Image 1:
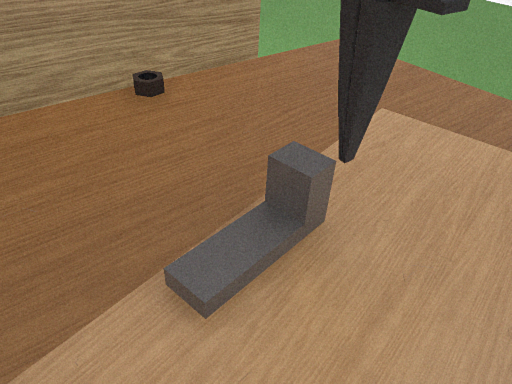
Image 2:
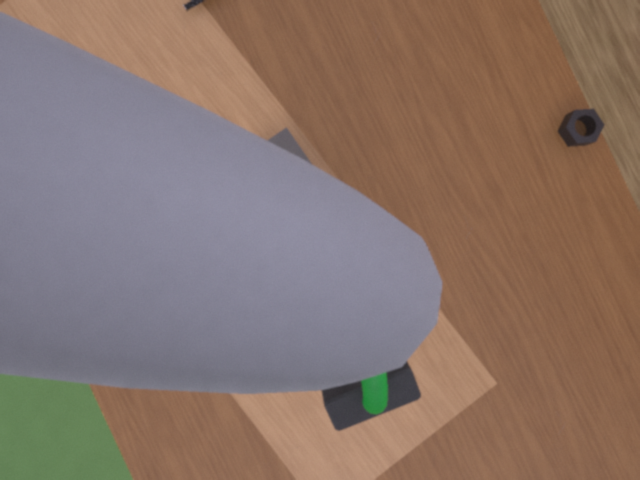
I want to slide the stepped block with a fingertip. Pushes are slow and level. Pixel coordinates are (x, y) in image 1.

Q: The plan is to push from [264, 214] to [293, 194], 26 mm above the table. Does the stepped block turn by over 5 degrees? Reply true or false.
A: false
